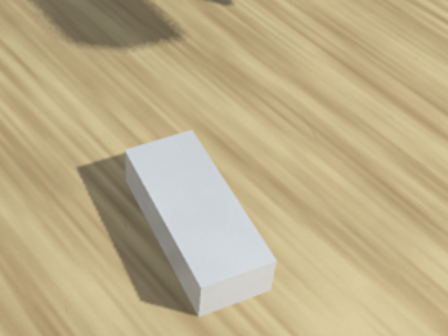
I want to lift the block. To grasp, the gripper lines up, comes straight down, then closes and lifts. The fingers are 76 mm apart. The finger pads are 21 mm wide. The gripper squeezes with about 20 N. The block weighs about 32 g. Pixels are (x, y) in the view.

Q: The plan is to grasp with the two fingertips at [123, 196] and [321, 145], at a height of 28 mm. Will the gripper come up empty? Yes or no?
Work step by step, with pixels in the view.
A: Way in: clear.
Between the pads: nothing. They close 10 mm short of it.
Answer: Yes
